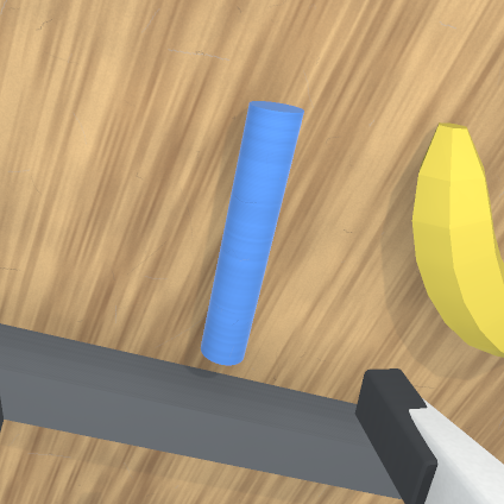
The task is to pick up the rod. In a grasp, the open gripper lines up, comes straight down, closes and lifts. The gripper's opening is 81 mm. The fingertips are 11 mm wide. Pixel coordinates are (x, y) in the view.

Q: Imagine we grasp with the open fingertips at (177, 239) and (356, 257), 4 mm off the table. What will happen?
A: It's held firmly, and lifts cleanly.
